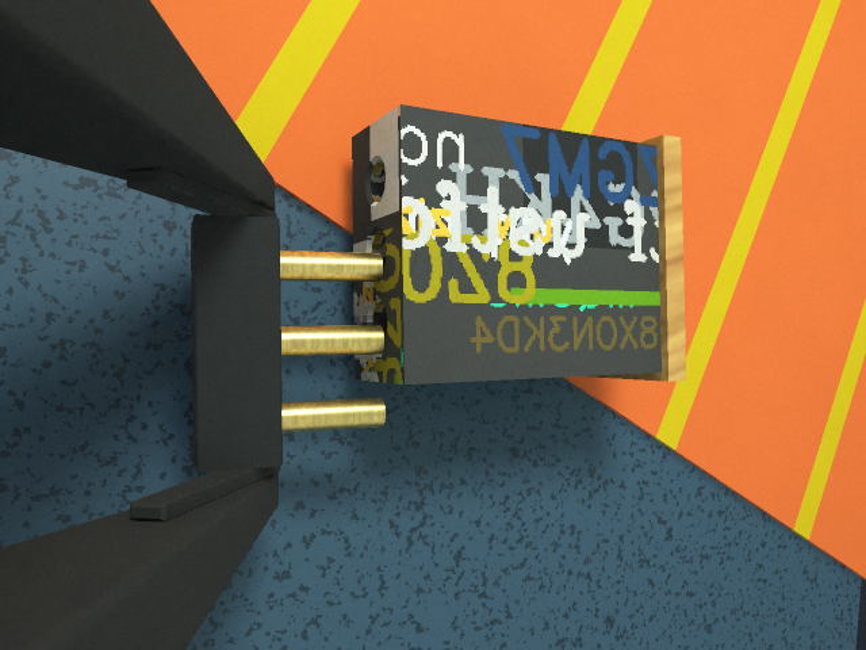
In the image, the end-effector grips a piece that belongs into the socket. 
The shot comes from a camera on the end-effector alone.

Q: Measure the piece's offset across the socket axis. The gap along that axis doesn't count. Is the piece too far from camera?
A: No
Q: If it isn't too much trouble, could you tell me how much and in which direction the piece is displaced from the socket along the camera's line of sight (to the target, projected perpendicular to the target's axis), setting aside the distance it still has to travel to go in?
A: 3 mm toward the camera
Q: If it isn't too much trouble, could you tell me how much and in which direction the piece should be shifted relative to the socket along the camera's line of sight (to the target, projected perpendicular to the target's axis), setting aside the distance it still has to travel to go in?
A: 3 mm away from the camera
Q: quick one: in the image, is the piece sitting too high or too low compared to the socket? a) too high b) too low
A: b
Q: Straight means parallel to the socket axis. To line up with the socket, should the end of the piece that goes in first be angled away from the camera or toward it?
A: away
